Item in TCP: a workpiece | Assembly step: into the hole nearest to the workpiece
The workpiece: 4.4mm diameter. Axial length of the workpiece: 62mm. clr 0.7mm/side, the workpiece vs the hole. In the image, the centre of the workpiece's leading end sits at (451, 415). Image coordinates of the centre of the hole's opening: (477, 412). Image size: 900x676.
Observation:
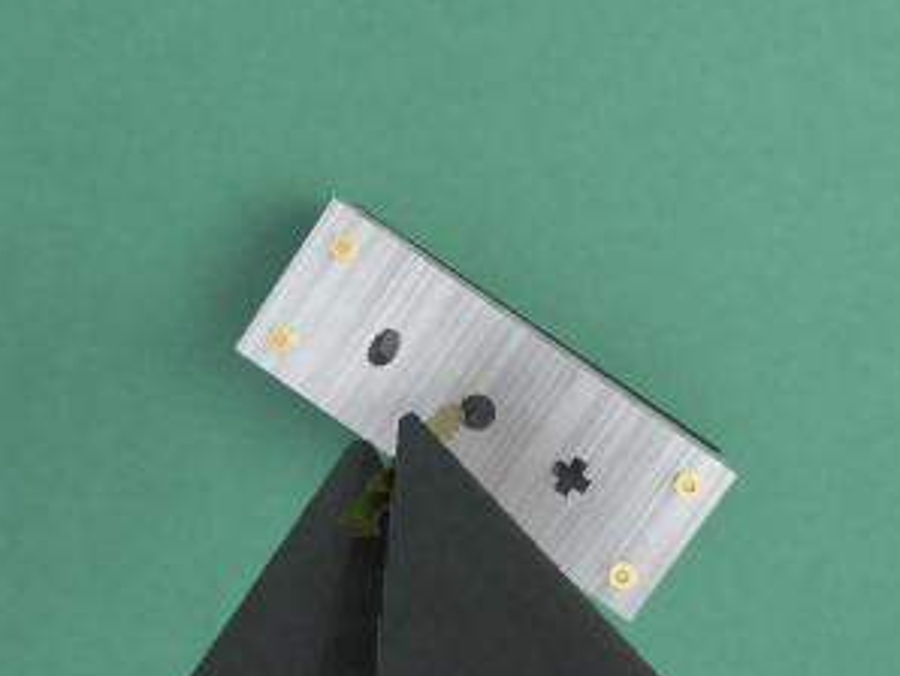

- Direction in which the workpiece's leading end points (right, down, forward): [0.15, -0.12, 0.98]
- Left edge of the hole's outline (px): (458, 412)
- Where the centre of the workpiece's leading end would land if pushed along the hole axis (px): (453, 411)
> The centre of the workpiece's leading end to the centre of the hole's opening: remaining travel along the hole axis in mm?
Can't tell exactly from nearly end-on: probably 0 to 8 mm. A side view would help.
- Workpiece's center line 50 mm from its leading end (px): (383, 496)
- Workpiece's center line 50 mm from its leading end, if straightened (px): (416, 480)
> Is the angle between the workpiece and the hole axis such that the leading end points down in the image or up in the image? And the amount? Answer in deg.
Up, 2°
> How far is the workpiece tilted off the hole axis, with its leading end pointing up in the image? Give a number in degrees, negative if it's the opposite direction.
2
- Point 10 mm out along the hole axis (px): (473, 421)
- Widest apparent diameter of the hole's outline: 37 px
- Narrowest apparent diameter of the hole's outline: 37 px
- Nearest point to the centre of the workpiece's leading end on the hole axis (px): (475, 416)
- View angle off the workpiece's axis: 13°
